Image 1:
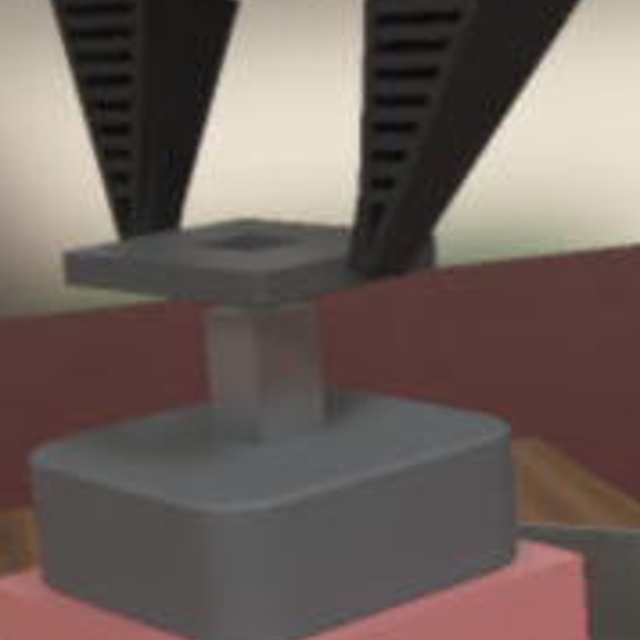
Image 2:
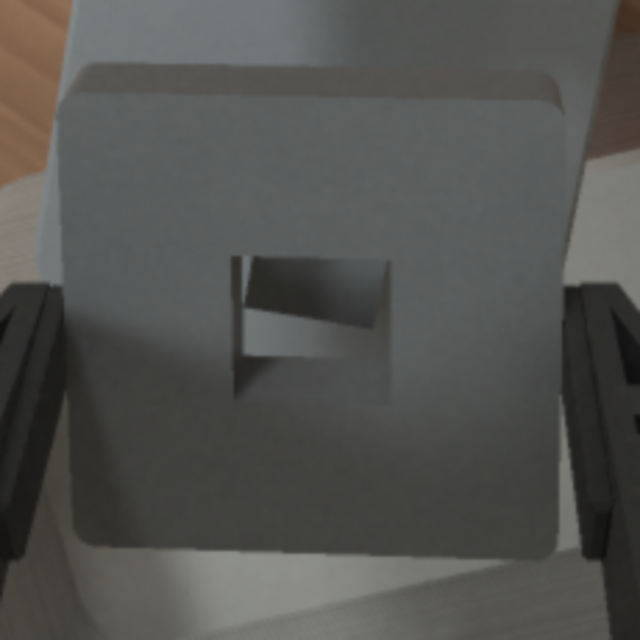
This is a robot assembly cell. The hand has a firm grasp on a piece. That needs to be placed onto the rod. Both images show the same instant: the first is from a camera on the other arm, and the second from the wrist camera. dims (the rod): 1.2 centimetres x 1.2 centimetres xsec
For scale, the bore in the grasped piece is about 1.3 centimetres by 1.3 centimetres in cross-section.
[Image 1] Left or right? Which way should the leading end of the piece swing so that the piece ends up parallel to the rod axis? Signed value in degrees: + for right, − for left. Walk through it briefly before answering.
Leading end at (251, 275)
10 mm back along its center line: (249, 209)
If it were straight, that would be at (246, 209)
The difference has a component of 2.9 px right
At about 6.71 px/mm, that's 2.9 / 6.71 = 0.4 mm
Its tail end leans asin(0.4 / 10) = 2° that way, so its leading end points left
=> 2
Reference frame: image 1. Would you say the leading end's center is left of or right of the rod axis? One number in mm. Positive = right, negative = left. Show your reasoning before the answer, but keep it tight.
Leading end at (251, 275), rod at (259, 307)
Gap along the axis ≈ 5.1 mm
Pushed straight on, it lands at (254, 308)
Its miss has a component of 4.4 px left
Scale that way ≈ 6.65 px/mm
Offset = 4.4 / 6.65 = 0.7 mm
=> -0.7
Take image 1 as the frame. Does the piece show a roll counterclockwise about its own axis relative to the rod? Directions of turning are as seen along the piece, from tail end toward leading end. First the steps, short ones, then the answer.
Across its leading end, its midline runs from (155, 265) to (356, 286)
Matched to the rod, that would run from (173, 262) to (338, 290)
So it's rolled about 10° counterclockwise
=> yes
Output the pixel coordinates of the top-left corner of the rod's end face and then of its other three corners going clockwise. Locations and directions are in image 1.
(203, 311), (266, 297), (315, 304), (251, 318)
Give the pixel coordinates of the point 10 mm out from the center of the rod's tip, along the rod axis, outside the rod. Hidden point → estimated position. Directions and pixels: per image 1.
(253, 242)
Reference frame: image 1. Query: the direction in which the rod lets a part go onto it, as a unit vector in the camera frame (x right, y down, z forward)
[0.08, 0.98, 0.15]
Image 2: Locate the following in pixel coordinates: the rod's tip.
(319, 257)
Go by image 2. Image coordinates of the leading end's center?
(317, 288)
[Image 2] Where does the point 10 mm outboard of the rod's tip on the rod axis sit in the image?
(311, 338)
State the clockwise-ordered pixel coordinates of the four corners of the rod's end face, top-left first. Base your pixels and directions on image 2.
(265, 184), (396, 206), (373, 329), (243, 307)
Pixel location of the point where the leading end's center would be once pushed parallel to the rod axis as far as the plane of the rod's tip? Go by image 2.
(321, 249)
